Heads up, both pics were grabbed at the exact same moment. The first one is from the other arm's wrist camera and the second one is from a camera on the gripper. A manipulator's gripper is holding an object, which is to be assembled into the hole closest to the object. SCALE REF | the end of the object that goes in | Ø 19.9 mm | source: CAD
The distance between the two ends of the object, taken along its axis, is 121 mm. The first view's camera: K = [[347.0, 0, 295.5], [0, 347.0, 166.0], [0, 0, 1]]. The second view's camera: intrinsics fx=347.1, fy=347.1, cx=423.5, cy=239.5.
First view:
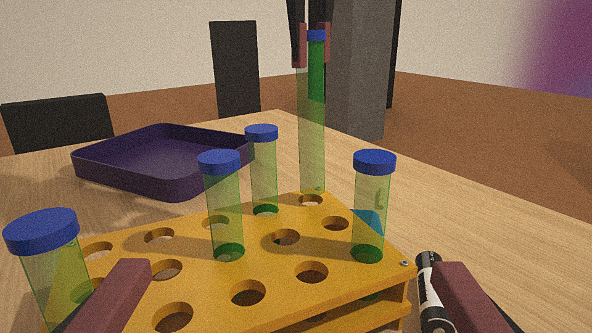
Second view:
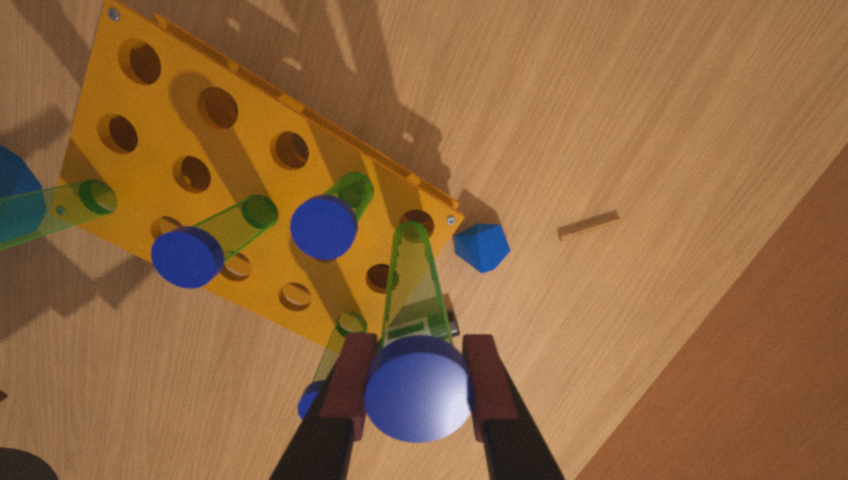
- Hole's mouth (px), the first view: (310, 199)
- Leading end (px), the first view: (312, 191)
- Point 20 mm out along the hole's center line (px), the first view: (310, 177)
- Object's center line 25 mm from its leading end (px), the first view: (311, 162)
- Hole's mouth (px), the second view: (416, 226)
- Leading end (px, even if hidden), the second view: (410, 238)
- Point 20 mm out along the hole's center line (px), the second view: (415, 238)
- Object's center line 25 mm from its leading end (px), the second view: (411, 253)
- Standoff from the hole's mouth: 1.0 cm
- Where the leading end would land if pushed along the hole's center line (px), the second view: (411, 232)
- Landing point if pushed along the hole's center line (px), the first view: (312, 202)

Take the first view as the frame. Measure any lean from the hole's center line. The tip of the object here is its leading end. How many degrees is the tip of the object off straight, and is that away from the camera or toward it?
4°, toward the camera

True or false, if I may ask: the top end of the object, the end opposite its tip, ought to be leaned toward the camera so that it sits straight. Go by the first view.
True

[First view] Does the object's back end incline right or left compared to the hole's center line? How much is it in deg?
Left, 2°

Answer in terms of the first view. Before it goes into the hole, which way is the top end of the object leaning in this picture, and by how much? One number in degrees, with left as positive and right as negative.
2°

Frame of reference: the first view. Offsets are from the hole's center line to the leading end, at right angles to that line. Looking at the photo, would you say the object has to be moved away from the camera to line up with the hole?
Yes

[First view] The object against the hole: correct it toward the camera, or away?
away

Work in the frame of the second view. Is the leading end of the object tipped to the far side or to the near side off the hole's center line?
Far side

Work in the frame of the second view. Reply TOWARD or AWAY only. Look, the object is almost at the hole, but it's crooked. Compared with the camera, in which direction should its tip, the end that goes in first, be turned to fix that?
TOWARD

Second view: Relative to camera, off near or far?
Far
